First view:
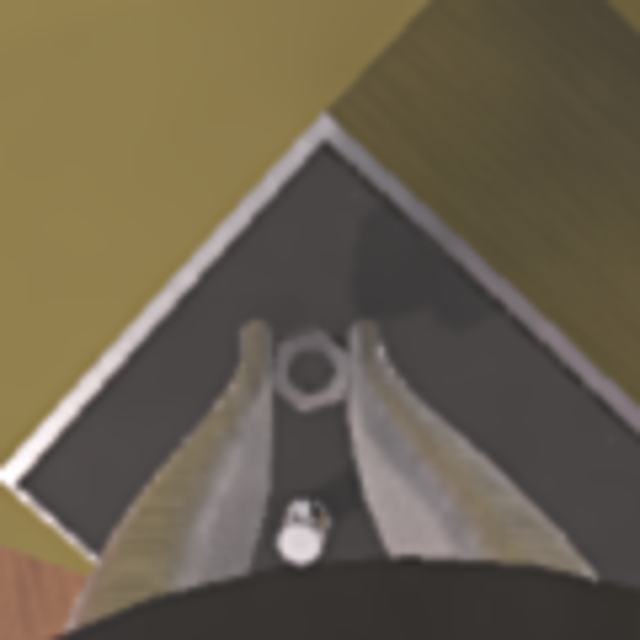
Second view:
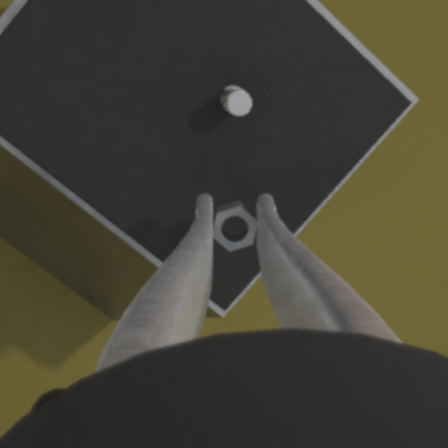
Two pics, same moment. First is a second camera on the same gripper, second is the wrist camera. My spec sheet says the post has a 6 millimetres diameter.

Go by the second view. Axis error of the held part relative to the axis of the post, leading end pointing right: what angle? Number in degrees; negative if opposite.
8
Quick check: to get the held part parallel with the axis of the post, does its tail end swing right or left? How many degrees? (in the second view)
right, 8 degrees
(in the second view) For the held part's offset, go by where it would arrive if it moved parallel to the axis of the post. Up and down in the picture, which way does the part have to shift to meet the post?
Up
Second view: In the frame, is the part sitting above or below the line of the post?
Below
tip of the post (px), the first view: (299, 543)
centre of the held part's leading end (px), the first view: (310, 360)
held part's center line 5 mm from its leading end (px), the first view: (311, 371)
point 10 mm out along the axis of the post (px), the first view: (290, 572)
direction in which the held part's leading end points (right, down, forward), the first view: [0.00, -0.28, 0.96]
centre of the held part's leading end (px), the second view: (234, 222)
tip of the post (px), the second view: (239, 103)
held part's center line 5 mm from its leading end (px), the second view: (234, 228)
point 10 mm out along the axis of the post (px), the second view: (248, 110)
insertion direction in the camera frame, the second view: [-0.15, -0.28, 0.95]
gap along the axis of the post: 2.5 mm
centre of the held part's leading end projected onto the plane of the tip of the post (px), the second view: (232, 219)
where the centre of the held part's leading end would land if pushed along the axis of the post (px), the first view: (312, 355)
